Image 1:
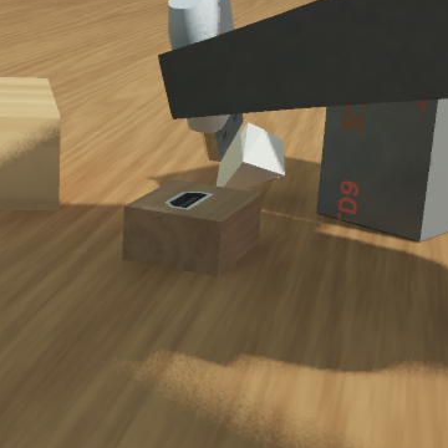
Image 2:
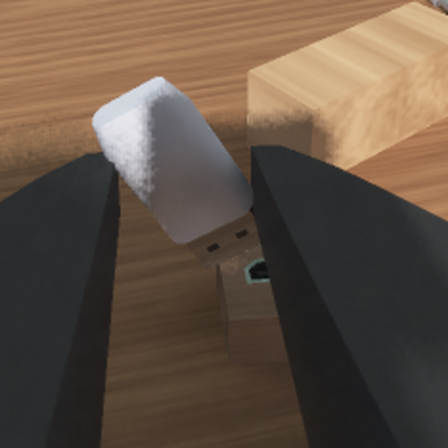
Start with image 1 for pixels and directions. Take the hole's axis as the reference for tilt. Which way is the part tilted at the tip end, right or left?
Right
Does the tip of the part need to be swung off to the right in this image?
No.
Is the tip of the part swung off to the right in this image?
Yes.
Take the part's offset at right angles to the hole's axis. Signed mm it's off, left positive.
-7.3 mm
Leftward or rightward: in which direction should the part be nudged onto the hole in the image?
Leftward
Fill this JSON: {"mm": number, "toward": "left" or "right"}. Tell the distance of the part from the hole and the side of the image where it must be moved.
{"mm": 7.3, "toward": "left"}
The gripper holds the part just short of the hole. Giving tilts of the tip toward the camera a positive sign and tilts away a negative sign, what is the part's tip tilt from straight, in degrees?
-27°
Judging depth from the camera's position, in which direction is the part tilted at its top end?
Toward the camera's position
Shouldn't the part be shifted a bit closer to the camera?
No
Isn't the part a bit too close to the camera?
Yes
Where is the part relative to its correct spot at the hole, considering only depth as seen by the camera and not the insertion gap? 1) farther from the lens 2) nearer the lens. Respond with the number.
2
